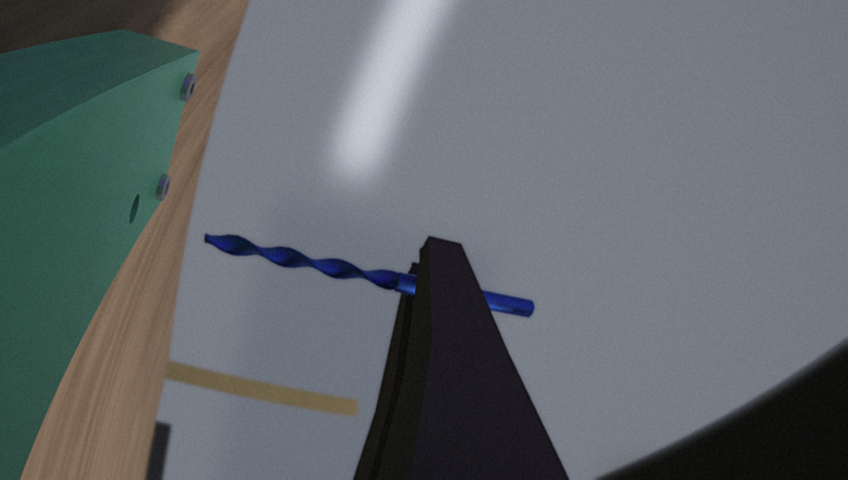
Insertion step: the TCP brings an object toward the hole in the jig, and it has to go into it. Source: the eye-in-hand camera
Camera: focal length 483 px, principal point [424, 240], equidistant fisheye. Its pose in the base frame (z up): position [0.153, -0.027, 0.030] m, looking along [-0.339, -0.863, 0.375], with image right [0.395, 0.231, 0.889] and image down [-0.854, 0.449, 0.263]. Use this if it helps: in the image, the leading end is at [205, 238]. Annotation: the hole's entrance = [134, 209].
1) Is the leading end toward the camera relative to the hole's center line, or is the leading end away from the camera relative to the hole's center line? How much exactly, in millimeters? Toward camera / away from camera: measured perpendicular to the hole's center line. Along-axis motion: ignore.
away, 0.8 mm

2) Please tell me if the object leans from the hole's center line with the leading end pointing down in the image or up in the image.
down

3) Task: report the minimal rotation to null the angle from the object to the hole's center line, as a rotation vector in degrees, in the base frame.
[5, -5, 0]

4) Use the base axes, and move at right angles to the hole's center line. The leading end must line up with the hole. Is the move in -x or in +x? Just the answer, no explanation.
+x

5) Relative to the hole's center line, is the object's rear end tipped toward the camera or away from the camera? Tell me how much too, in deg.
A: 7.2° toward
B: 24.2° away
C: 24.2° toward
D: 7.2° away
A

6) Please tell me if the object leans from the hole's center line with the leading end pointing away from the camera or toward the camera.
away

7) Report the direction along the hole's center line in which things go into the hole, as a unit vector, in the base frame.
[0.00, 0.00, -1.00]

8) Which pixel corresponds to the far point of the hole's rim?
[137, 210]

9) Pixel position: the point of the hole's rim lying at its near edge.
[131, 208]

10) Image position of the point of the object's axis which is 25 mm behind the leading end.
[371, 276]

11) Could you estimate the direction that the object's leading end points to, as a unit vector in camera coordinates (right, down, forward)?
[-0.94, -0.22, -0.26]

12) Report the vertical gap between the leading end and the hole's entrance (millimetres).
11.3 mm

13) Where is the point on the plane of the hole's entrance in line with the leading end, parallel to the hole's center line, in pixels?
[133, 217]

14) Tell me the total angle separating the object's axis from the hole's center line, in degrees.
7.5°
